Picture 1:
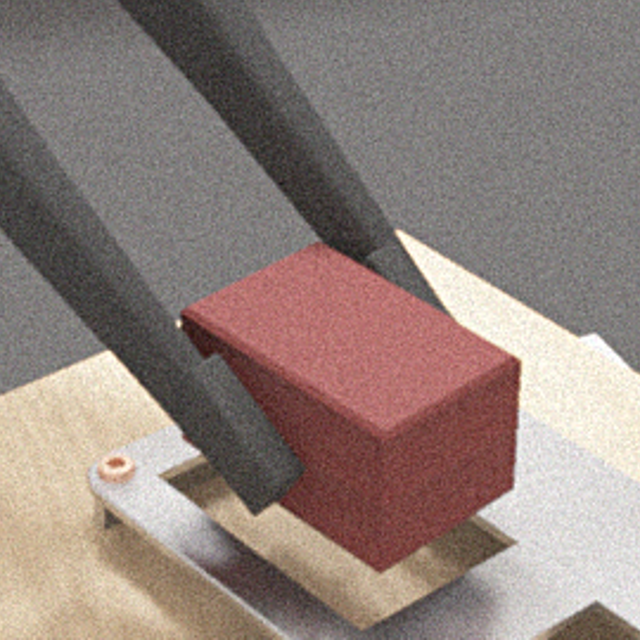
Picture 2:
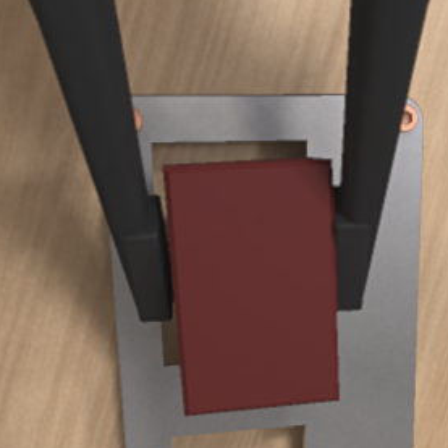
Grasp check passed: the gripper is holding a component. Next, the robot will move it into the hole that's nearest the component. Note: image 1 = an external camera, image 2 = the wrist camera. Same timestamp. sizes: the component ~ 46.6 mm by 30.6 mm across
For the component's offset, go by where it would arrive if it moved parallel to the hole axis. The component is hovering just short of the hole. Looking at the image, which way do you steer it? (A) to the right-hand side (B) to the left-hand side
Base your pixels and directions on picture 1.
B
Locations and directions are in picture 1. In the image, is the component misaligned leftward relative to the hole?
No
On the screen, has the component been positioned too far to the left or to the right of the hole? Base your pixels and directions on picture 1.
It has been positioned too far to the right.
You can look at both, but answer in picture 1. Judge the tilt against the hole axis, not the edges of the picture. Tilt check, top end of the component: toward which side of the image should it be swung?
Right
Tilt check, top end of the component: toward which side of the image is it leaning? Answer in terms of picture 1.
Left
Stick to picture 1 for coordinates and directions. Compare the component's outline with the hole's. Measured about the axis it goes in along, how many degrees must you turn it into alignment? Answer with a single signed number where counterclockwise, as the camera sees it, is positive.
-2 degrees
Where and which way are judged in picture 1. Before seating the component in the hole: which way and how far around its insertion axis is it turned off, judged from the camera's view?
counterclockwise 2°
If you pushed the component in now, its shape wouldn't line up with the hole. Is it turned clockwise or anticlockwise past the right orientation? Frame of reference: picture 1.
It's turned anticlockwise past it.
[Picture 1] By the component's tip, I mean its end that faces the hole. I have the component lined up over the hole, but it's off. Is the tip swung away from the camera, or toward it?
Away from the camera.
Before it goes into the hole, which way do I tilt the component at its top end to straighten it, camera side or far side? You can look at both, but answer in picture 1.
Far side
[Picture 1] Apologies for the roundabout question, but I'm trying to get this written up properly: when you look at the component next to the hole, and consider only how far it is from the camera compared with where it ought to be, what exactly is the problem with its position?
It's too close to the camera
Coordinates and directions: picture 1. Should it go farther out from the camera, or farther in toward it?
Farther out from the camera, 1.1 mm.
